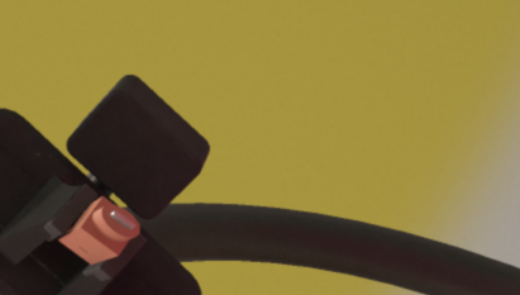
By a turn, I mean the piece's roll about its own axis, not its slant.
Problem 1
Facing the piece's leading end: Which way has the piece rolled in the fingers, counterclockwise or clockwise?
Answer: Counterclockwise
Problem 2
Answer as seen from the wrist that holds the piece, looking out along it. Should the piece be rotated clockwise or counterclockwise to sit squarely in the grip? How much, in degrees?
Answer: Counterclockwise, 6°
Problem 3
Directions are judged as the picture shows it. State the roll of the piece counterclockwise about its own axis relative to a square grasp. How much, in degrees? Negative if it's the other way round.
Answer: 6
